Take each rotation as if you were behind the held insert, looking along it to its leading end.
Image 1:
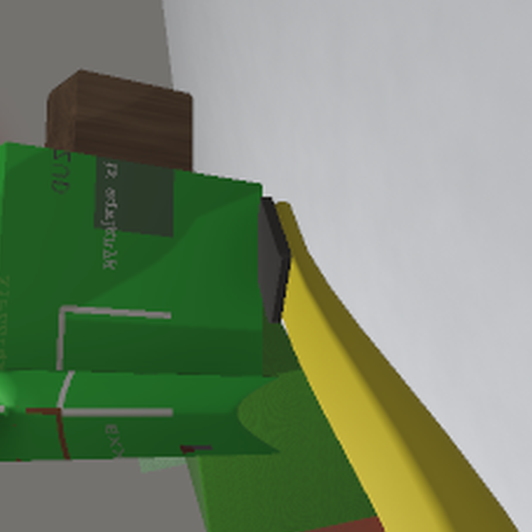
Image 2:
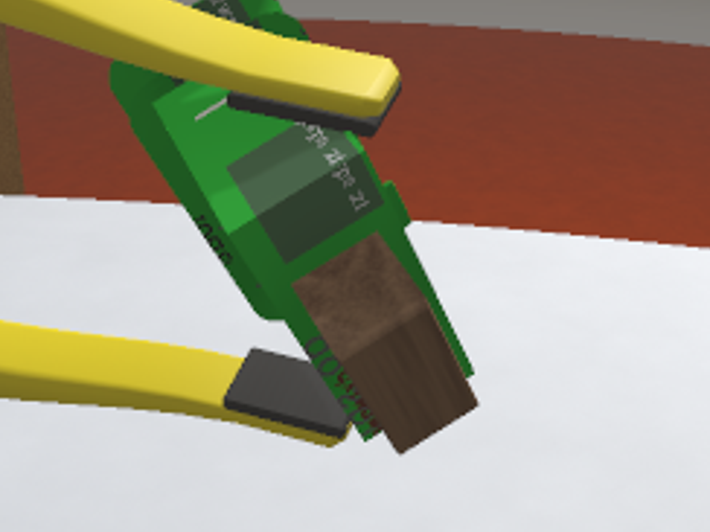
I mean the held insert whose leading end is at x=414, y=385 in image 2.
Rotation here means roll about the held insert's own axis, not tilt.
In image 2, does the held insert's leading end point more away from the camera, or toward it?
Toward

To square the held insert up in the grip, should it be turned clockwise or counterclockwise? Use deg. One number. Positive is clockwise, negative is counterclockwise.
-27
